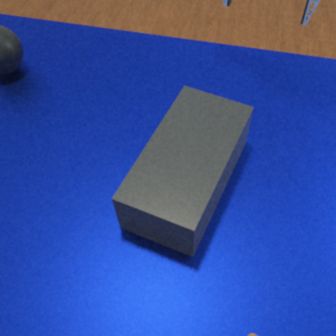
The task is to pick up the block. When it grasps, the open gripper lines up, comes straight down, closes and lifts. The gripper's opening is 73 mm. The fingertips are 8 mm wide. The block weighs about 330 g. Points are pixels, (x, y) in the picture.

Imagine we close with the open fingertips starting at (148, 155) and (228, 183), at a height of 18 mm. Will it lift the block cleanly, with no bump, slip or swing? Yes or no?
Yes
